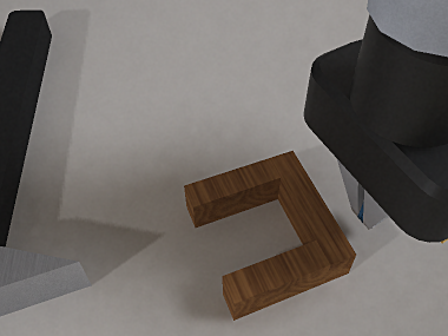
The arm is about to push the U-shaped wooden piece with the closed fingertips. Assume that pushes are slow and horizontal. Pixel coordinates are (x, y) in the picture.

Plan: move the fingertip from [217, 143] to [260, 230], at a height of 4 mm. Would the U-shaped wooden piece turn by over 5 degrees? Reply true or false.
true
